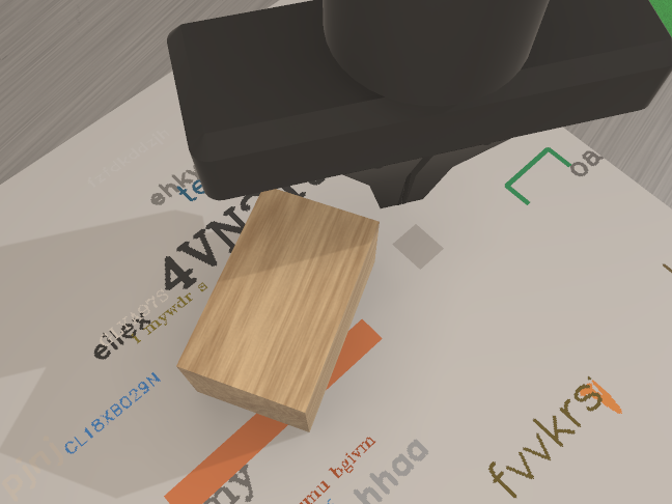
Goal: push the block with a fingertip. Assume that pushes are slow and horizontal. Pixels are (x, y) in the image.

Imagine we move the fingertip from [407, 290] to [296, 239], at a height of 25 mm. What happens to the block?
It slides, and turns counterclockwise by about 40° (seen from above).
